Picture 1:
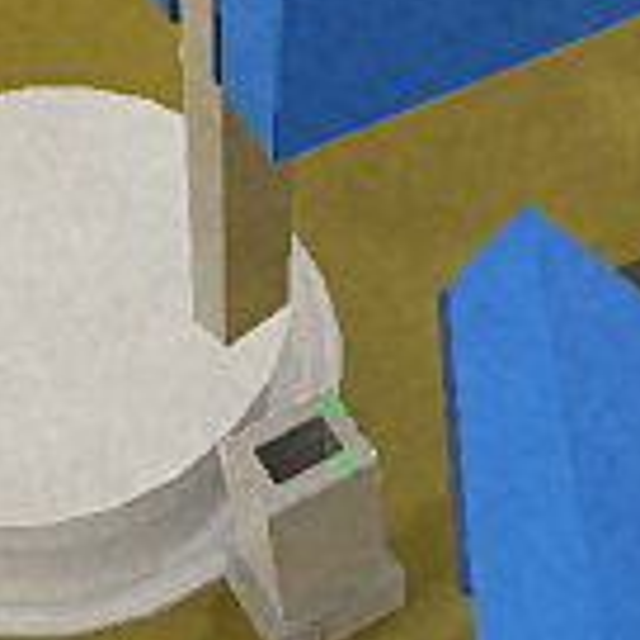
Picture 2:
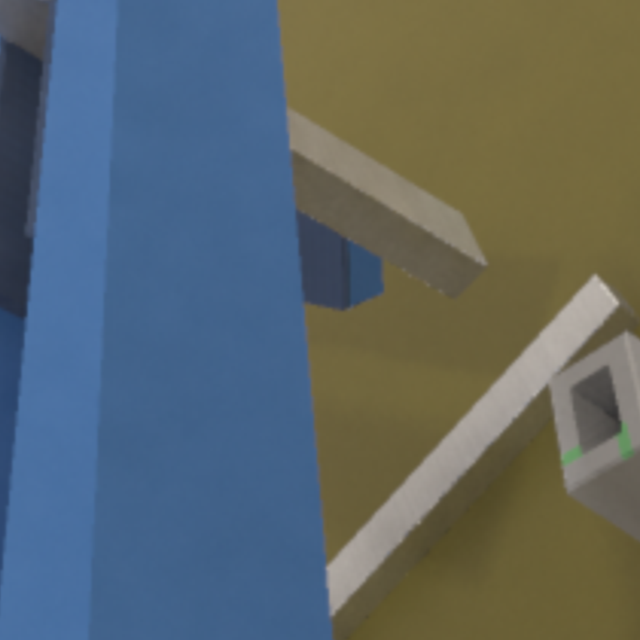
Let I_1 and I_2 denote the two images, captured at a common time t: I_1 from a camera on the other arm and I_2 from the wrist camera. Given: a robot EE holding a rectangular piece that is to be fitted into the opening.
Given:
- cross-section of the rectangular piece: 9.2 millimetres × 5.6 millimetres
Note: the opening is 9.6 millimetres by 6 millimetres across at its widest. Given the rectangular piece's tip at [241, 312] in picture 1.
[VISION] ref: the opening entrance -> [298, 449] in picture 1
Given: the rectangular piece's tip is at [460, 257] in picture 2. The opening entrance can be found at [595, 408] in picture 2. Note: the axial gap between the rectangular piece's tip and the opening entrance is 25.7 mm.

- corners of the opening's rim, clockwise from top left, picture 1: [251, 449], [320, 413], [345, 449], [276, 486]
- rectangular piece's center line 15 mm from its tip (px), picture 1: [241, 220]
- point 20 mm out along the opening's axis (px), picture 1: [288, 358]
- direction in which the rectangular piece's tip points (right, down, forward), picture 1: [-0.06, 0.51, 0.86]
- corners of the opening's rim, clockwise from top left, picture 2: [569, 387], [608, 363], [623, 431], [581, 456]
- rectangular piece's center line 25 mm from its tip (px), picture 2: [289, 155]
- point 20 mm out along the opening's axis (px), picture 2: [470, 323]
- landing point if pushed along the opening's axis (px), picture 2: [620, 370]
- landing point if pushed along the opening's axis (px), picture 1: [259, 434]
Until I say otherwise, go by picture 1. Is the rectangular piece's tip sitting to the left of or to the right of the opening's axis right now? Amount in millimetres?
4.4 mm left
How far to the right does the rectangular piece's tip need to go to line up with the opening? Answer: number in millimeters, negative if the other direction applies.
4.4
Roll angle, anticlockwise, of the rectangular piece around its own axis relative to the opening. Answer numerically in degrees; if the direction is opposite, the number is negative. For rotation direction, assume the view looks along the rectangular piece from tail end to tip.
13
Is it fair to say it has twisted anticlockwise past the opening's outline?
Yes
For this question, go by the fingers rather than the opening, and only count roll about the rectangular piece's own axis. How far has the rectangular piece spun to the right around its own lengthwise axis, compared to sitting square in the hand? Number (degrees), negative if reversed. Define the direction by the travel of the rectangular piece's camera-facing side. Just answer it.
13
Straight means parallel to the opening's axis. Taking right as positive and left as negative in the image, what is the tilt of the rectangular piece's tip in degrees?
-5°
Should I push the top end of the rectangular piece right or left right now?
Left
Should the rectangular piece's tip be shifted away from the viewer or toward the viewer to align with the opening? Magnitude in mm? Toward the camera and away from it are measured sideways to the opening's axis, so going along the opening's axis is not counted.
2.9 mm toward
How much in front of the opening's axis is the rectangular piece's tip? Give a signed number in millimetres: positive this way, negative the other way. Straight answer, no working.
-2.9
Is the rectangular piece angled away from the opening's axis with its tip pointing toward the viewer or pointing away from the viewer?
toward
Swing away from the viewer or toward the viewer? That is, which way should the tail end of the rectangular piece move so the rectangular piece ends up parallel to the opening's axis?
toward
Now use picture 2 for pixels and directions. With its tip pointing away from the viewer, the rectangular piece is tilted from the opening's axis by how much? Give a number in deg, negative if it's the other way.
5
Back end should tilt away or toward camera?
away
